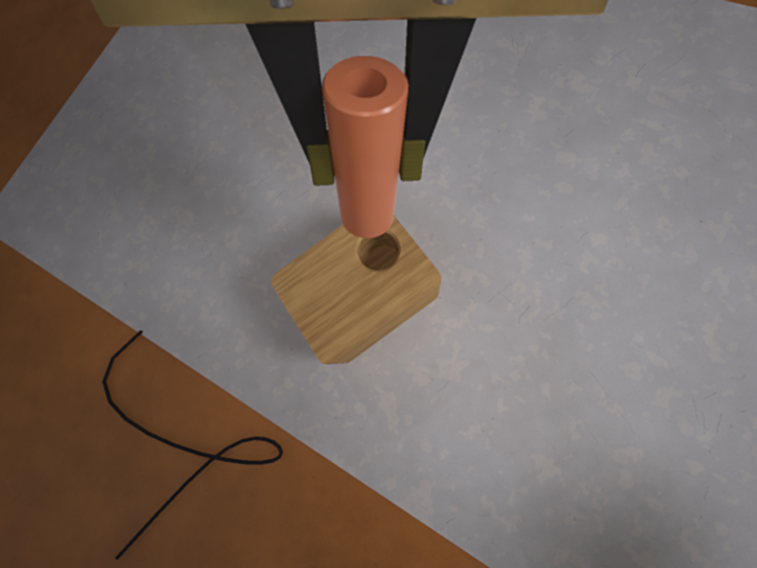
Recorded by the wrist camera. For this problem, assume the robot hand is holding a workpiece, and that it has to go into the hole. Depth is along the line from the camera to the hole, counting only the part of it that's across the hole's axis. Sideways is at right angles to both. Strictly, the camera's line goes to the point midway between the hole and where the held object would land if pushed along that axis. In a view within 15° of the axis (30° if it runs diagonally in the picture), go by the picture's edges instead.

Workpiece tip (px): (367,215)
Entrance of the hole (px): (377,249)
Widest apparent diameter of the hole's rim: 41 px
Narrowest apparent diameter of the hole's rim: 39 px
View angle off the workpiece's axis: 34°
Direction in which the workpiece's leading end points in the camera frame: [-0.02, 0.39, 0.92]
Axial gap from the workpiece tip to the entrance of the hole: 45.8 mm
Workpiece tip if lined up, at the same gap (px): (361,216)
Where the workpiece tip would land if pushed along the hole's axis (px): (381,248)
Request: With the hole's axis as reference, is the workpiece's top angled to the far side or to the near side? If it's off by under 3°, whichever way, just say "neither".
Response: Far side
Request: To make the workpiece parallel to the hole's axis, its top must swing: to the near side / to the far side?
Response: Near side
